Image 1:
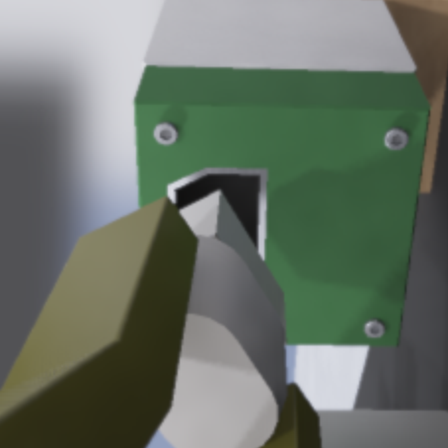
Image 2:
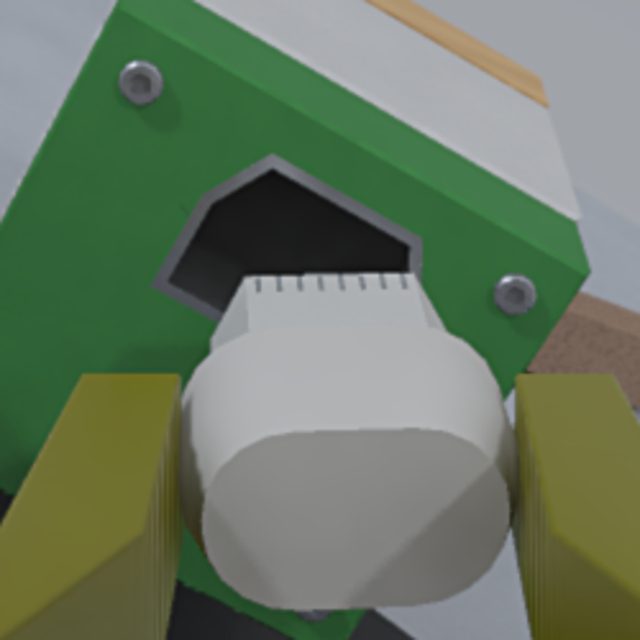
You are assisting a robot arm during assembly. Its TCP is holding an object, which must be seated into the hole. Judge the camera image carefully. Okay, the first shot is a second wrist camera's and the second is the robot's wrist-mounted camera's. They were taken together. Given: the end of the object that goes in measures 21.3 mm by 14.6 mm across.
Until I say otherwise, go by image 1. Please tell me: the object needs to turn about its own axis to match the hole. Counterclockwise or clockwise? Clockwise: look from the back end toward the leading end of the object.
Clockwise
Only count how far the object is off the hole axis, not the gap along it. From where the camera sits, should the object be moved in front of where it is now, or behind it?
behind
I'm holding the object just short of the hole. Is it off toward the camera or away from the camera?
It's off toward the camera.
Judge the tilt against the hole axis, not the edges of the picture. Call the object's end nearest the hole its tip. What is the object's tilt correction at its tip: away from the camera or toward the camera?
The tip needs 5° toward the camera.
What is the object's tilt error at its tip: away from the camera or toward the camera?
The tip is off by 5° away from the camera.
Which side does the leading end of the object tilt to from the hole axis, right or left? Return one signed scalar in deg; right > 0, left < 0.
1
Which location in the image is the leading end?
(213, 261)
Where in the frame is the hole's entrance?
(217, 226)
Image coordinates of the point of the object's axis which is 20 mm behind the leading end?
(206, 331)
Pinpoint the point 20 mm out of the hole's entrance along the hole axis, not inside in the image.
(211, 292)
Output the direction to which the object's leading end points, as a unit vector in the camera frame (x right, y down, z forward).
[-0.02, -0.38, 0.92]
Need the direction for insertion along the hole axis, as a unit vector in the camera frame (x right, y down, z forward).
[-0.02, -0.46, 0.89]
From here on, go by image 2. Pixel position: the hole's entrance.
(302, 271)
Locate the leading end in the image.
(329, 349)
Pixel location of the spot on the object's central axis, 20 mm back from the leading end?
(344, 445)
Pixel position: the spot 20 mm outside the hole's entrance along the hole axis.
(295, 343)
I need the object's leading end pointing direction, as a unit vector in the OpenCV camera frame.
[-0.07, -0.45, 0.89]
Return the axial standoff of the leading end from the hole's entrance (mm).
16.4 mm
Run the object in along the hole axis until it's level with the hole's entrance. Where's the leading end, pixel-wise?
(333, 290)
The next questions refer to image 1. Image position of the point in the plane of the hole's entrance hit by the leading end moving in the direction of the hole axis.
(218, 210)
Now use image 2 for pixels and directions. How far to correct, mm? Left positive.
3.1 mm
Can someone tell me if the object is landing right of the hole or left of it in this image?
It's landing right of it.
